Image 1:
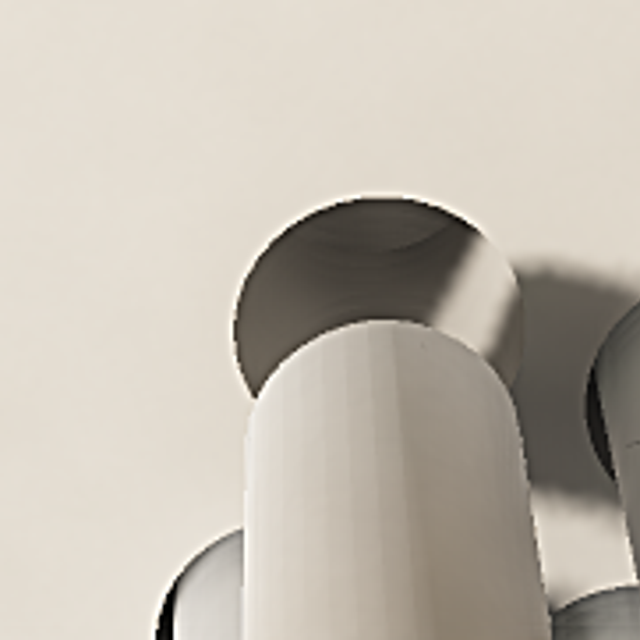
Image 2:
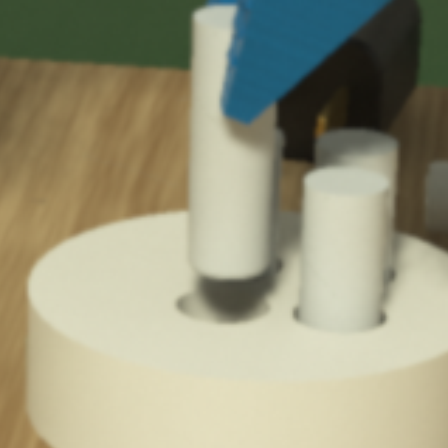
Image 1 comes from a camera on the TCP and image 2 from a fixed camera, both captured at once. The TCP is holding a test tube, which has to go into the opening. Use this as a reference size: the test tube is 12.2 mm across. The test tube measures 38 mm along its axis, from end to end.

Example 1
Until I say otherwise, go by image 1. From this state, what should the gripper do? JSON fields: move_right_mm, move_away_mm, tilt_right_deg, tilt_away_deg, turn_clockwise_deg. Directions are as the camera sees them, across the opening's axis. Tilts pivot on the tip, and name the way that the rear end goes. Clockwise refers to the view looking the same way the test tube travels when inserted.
{"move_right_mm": 0.2, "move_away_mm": -0.5, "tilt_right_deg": 0, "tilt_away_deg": 0, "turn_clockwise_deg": 0}
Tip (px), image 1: (382, 431)
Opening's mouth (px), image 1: (380, 330)
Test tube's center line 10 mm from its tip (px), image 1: (393, 595)
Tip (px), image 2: (228, 265)
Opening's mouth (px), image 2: (222, 305)
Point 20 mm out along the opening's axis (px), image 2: (227, 177)
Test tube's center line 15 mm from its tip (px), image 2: (231, 168)
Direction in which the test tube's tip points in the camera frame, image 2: [-0.04, 0.92, 0.40]
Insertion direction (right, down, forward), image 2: [-0.04, 0.91, 0.40]
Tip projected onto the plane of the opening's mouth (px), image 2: (226, 306)
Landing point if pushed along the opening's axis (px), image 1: (376, 341)
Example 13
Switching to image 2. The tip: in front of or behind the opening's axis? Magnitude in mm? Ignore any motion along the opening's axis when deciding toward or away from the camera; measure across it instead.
0.1 mm in front
